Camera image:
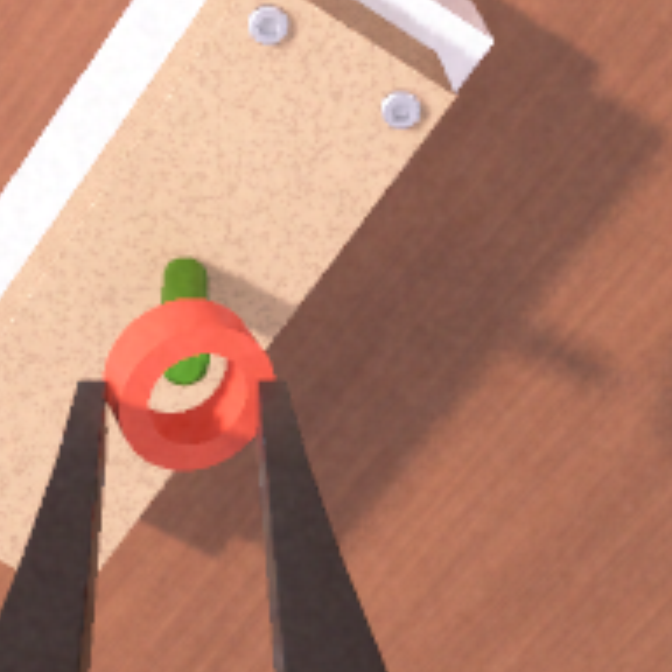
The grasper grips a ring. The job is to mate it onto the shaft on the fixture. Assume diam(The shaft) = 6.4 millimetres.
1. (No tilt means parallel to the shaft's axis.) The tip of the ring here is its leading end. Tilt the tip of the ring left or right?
Right
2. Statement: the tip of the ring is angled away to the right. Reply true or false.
false
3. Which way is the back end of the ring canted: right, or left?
It's canted right.
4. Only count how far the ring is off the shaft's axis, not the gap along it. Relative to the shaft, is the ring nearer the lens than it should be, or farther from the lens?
Nearer
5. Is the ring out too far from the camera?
No
